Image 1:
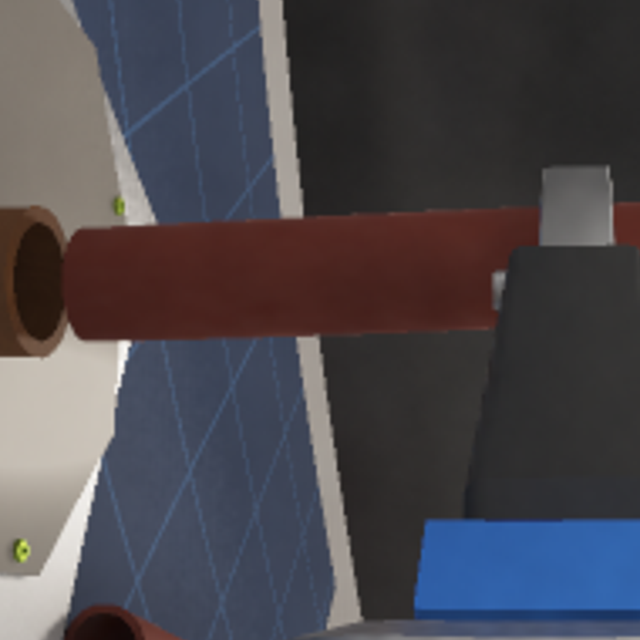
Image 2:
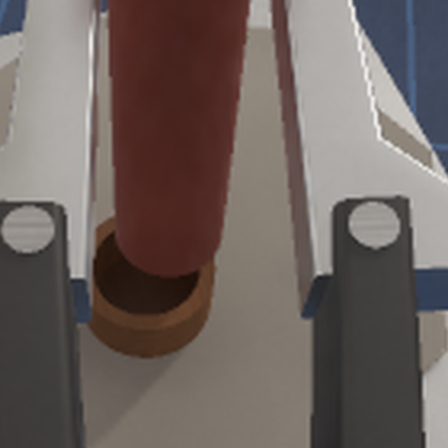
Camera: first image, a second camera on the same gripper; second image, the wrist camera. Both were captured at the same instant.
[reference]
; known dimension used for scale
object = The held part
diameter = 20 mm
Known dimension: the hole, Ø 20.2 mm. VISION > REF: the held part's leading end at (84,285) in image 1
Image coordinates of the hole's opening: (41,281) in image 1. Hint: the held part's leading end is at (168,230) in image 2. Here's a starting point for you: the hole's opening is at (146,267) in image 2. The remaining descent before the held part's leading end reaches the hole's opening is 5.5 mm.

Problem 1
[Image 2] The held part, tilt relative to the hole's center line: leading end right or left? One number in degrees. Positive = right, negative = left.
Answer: 0
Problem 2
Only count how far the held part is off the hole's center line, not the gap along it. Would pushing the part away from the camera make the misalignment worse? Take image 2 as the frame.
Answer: Yes
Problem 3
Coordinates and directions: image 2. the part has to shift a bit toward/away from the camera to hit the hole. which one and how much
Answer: toward, 5.4 mm
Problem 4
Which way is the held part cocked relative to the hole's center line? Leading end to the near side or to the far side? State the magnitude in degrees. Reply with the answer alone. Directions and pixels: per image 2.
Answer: Near side, 2°
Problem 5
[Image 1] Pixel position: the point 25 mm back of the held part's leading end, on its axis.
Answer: (218,280)
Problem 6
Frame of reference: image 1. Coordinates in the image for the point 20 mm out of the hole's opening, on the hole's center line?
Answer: (146,280)
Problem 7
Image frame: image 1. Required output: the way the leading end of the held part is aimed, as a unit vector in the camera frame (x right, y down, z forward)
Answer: [-1.00, 0.04, -0.03]
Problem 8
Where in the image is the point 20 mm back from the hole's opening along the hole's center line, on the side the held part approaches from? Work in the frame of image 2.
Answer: (146,217)
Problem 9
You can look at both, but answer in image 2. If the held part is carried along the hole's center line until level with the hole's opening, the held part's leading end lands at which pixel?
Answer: (168,243)
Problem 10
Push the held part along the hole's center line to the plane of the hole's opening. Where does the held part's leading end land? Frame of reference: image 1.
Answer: (57,285)
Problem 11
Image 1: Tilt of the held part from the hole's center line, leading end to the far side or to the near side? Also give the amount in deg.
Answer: Near side, 2°
